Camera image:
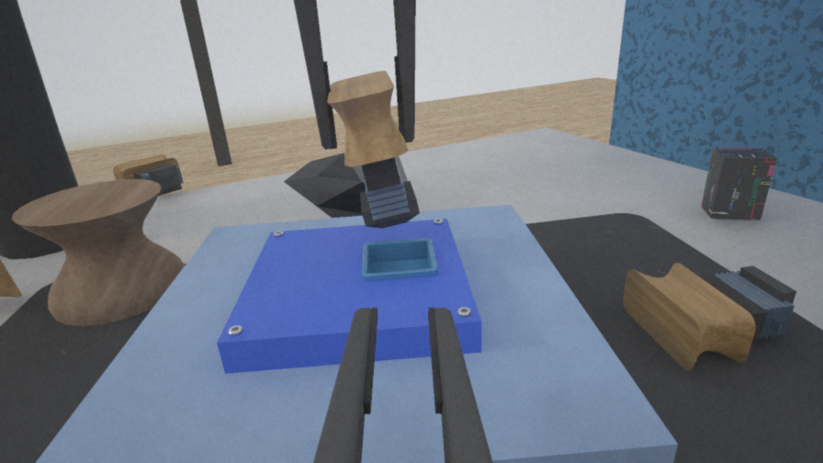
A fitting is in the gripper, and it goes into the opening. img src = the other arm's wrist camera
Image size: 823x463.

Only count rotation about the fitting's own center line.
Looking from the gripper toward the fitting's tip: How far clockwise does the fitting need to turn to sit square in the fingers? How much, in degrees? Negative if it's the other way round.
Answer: 0

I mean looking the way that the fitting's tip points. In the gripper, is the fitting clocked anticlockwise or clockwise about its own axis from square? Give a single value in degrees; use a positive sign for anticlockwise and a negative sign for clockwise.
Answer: 0

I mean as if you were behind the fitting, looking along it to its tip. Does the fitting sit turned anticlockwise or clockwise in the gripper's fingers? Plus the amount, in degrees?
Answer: 0°
